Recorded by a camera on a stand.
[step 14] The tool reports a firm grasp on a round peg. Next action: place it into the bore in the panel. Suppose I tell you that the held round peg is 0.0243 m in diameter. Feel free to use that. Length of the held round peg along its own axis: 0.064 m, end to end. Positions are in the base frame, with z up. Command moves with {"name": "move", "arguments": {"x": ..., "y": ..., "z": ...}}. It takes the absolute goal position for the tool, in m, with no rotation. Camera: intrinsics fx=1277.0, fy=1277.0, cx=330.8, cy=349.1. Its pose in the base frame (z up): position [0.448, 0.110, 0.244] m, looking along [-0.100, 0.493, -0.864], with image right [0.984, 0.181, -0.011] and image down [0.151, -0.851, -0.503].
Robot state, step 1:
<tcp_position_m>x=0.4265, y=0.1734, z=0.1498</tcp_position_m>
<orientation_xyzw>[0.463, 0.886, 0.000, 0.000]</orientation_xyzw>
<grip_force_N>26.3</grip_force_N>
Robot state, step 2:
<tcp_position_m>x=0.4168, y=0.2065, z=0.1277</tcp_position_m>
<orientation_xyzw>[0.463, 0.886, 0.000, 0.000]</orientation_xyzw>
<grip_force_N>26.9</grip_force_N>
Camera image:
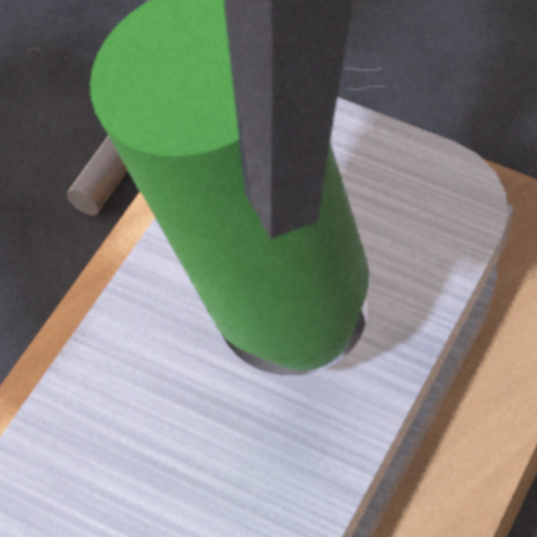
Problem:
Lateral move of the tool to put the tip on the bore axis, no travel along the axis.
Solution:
{"name": "move", "arguments": {"x": 0.4119, "y": 0.2172, "z": 0.1277}}
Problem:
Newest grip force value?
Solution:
26.9 N
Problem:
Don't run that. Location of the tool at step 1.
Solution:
x=0.4265, y=0.1734, z=0.1498
